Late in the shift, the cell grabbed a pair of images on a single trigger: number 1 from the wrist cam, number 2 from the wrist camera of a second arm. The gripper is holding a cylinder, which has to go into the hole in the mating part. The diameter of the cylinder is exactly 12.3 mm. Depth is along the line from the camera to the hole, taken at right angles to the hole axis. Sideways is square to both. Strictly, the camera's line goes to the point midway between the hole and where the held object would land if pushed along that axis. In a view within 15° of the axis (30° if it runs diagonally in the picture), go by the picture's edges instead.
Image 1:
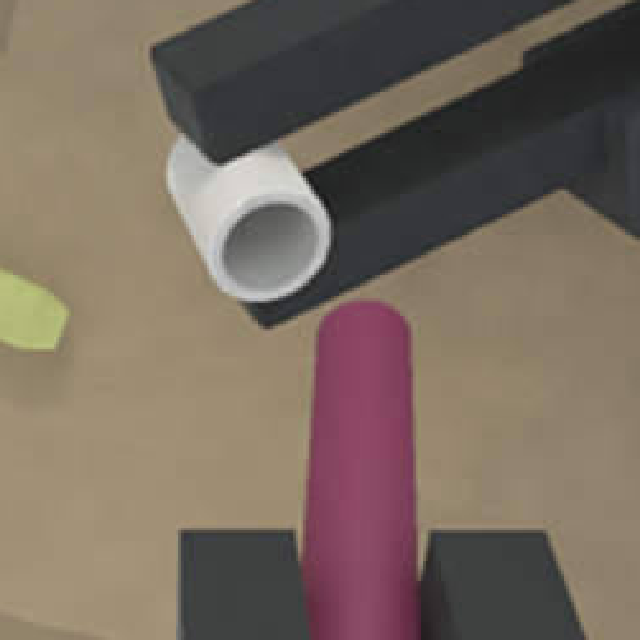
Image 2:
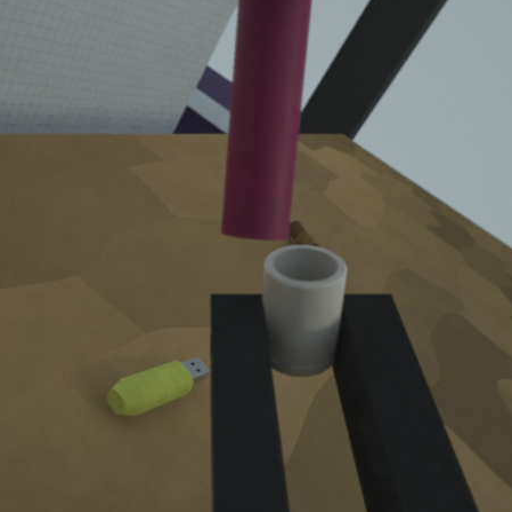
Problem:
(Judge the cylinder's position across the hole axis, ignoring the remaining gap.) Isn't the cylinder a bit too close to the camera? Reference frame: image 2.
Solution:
Yes
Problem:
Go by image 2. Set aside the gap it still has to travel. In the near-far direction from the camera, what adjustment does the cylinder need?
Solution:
Move it farther from the camera.
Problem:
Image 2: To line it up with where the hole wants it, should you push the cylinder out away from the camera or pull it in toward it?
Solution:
Push out
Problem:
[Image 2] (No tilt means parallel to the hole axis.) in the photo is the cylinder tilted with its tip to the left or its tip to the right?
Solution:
left
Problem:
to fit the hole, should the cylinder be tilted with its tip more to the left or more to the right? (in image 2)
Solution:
right
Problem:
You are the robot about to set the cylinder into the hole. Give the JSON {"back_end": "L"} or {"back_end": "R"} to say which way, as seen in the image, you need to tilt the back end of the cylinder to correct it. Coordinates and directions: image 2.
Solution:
{"back_end": "L"}
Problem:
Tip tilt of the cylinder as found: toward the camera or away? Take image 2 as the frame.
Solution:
As found, the tip is tilted 20.9° toward the camera.
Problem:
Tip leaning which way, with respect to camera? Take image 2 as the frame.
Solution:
Toward the camera.
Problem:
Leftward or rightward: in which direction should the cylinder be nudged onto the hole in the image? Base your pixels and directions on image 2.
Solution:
Rightward
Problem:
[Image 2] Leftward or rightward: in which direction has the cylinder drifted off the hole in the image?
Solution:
Leftward
